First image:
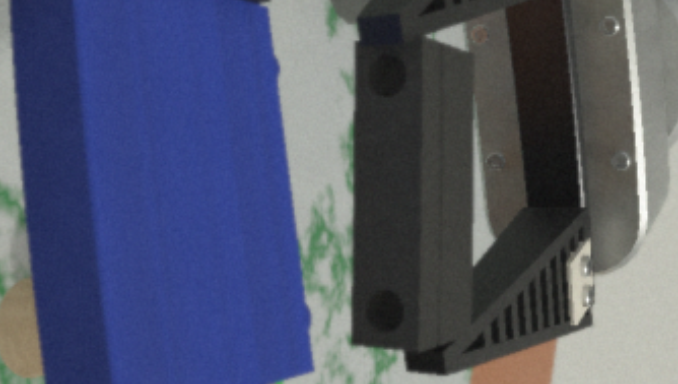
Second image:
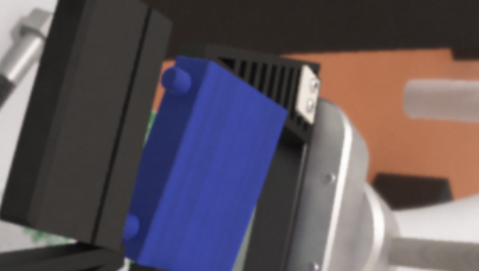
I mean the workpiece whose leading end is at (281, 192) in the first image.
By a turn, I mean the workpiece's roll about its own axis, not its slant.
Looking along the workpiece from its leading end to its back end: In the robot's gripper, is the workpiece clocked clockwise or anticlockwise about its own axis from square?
Clockwise
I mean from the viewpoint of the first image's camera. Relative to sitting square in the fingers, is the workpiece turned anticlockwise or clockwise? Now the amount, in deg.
9.5° anticlockwise
